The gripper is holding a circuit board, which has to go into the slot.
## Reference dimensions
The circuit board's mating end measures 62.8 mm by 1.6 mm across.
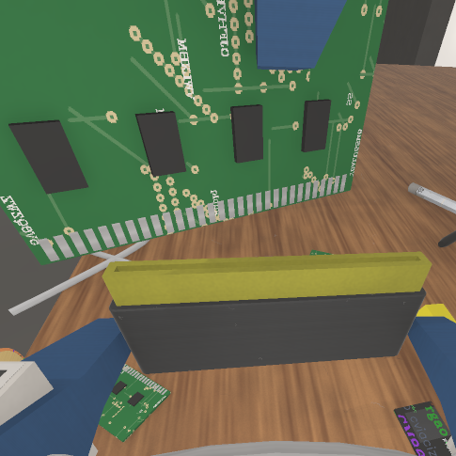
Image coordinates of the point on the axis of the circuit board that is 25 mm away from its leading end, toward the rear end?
(207,34)
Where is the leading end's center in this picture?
(227,218)
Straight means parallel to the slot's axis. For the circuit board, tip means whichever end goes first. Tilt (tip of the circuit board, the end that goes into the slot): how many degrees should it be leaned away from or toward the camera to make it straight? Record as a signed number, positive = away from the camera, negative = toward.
-2.5°
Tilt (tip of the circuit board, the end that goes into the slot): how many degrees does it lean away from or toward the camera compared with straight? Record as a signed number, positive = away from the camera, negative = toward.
2.5°
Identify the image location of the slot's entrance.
(275,263)
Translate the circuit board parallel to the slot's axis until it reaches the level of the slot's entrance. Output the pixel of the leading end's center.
(231,253)
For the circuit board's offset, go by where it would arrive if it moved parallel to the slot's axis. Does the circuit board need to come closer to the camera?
Yes.
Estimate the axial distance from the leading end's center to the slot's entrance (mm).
7.5 mm
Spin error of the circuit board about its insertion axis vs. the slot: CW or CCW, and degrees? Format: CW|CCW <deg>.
CCW 26.3
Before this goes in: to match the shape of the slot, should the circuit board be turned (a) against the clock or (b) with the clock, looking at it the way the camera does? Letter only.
b
